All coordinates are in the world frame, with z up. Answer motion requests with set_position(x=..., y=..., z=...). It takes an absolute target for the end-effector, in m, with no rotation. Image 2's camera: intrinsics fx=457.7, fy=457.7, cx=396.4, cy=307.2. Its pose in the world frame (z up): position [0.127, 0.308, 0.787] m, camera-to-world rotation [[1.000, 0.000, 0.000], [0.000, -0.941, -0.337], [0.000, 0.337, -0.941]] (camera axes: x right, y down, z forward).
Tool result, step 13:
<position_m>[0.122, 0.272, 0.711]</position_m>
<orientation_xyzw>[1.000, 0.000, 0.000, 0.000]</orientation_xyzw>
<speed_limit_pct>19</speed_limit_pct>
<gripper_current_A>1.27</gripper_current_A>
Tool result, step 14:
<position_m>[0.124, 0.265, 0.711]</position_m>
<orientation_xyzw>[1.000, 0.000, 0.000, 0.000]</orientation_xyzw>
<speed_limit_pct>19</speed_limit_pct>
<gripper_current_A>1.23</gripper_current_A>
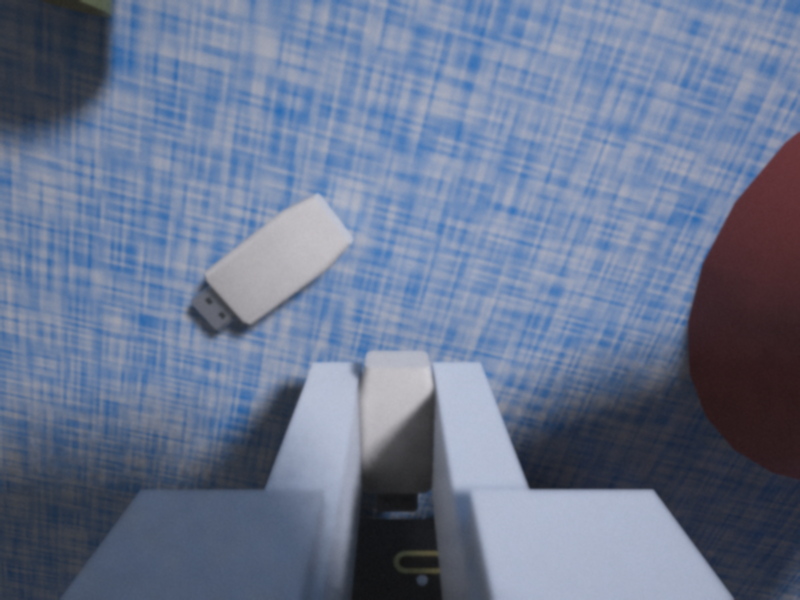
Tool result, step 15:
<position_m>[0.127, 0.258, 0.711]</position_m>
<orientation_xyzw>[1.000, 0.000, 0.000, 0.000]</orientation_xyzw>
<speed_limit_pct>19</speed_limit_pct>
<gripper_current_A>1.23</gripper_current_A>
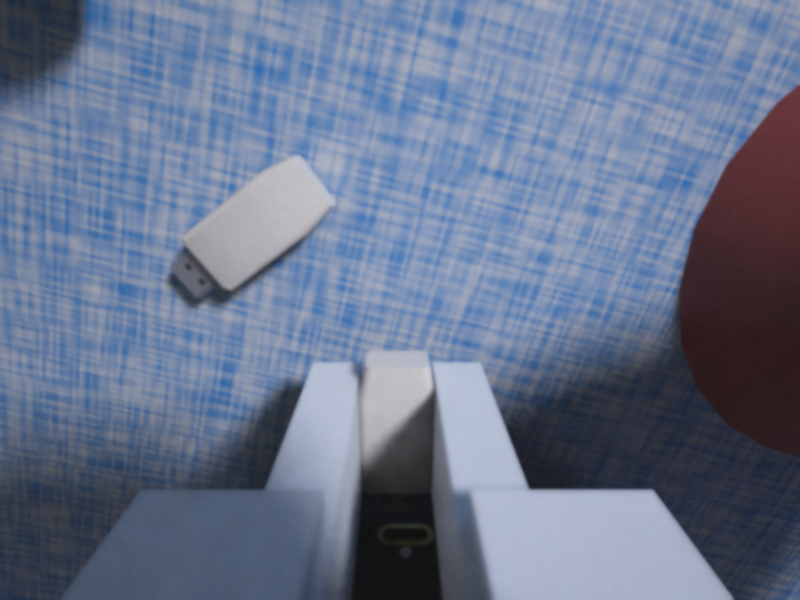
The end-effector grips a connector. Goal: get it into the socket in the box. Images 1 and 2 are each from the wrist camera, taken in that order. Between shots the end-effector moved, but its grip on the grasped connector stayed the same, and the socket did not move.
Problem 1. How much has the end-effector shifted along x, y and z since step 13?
[0.005, -0.014, 0.000]
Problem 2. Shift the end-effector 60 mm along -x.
set_position(x=0.067, y=0.258, z=0.711)
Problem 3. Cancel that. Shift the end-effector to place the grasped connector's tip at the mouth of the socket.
set_position(x=0.129, y=0.254, z=0.714)
